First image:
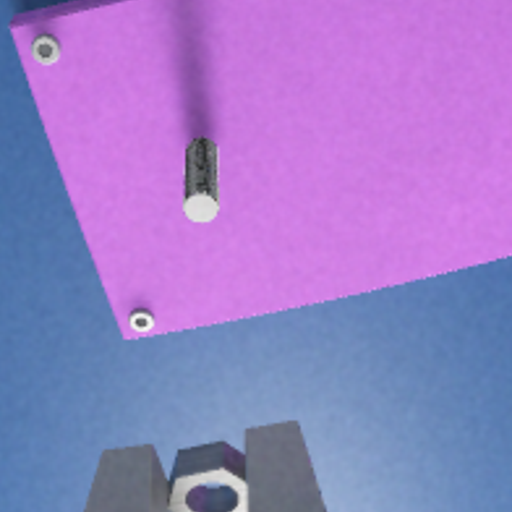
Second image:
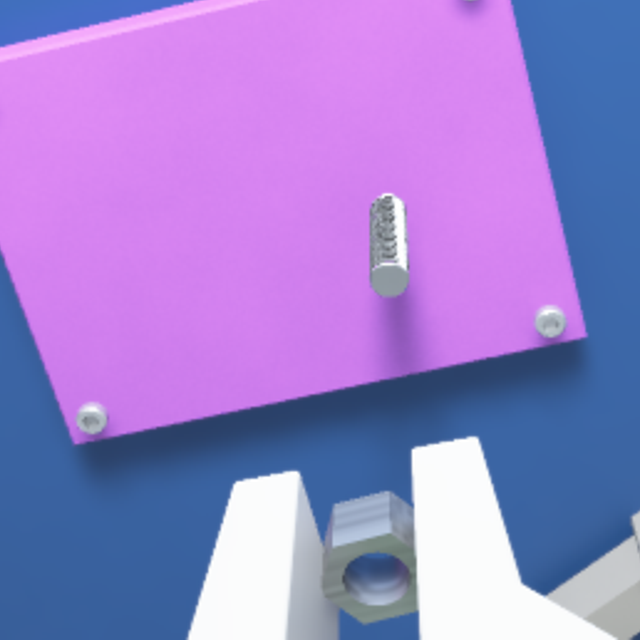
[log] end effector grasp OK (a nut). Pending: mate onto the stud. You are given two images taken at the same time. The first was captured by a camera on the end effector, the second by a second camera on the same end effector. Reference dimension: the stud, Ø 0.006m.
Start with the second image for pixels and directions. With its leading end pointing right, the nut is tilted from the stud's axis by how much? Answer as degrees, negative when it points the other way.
0
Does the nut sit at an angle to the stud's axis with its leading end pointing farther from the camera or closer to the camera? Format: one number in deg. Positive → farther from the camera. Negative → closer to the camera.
-2
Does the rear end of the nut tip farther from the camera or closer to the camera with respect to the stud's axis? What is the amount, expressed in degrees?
2 degrees farther
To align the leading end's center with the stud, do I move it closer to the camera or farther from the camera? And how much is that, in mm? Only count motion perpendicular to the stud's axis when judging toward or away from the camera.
6 mm farther
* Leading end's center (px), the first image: (212, 469)
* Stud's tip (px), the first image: (201, 208)
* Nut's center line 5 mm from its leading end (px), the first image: (212, 499)
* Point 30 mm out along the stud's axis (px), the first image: (199, 323)
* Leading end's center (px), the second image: (376, 532)
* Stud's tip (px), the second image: (389, 280)
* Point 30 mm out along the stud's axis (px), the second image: (391, 427)
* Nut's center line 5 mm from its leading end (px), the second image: (376, 578)
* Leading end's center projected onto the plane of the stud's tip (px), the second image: (377, 243)
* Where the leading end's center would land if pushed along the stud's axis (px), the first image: (211, 239)
